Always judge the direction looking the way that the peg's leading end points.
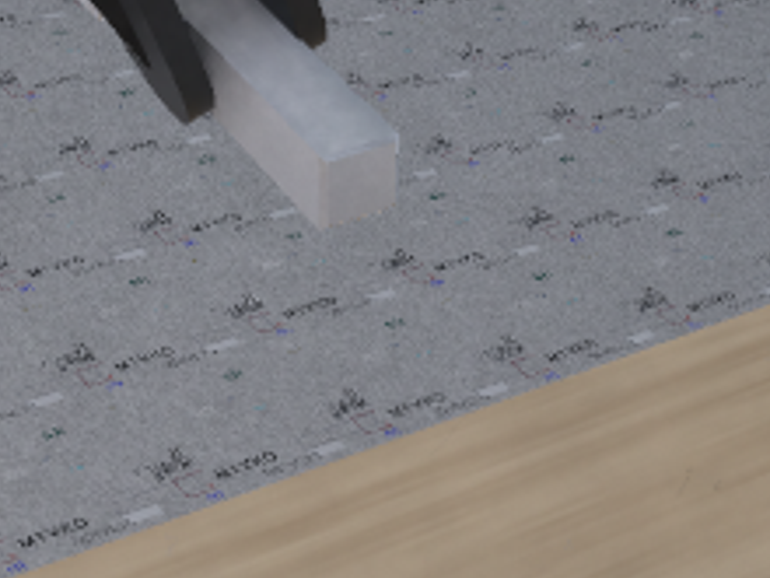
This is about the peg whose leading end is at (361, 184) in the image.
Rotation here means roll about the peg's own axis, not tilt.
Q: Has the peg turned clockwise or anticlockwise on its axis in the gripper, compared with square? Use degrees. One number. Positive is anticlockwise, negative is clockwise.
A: 18.8
